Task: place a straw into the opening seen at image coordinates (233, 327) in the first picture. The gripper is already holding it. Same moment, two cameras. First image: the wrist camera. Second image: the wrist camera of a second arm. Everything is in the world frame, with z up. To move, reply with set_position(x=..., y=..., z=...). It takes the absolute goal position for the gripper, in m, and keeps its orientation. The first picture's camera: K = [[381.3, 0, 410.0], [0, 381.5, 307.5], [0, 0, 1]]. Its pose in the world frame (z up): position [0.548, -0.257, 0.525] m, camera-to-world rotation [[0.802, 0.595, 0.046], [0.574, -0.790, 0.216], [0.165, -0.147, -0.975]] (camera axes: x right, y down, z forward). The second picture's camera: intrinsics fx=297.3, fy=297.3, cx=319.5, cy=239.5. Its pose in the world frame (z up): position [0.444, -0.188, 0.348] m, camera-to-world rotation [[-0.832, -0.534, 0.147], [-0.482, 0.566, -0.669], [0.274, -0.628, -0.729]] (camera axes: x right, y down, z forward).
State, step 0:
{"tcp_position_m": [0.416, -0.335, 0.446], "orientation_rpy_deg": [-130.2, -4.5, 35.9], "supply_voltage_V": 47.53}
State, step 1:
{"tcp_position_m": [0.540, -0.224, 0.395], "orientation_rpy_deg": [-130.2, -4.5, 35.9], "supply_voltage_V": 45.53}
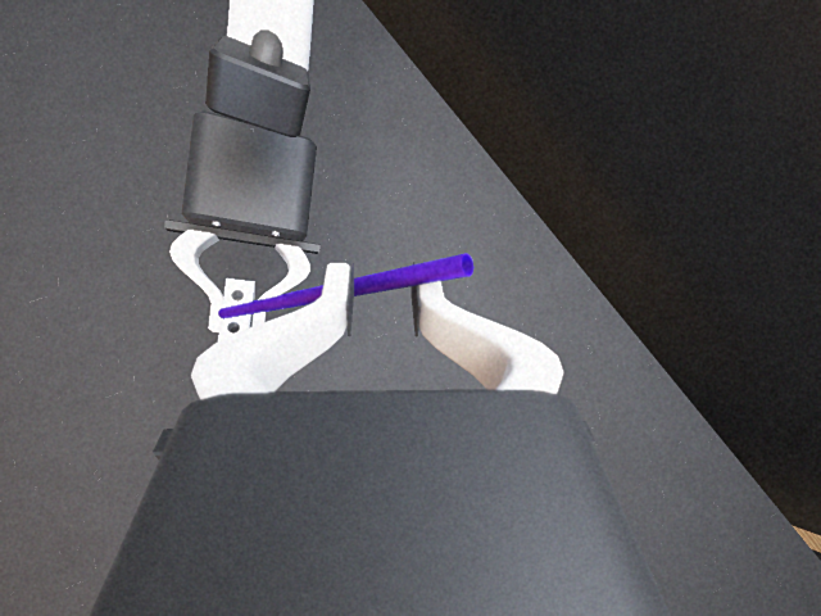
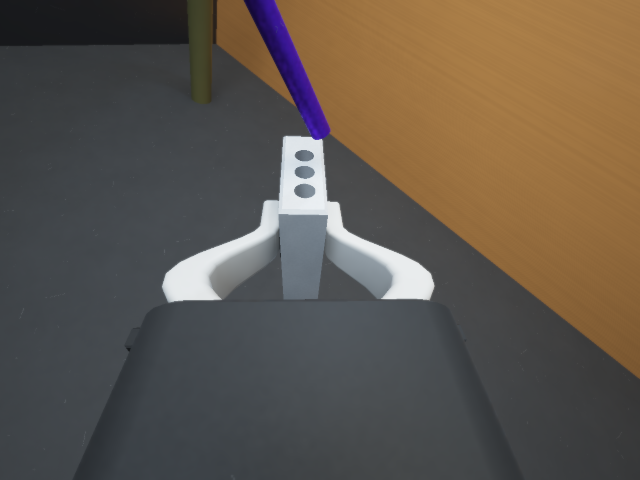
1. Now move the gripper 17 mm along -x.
set_position(x=0.523, y=-0.224, z=0.395)
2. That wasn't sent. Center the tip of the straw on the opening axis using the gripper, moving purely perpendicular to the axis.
set_position(x=0.548, y=-0.227, z=0.394)
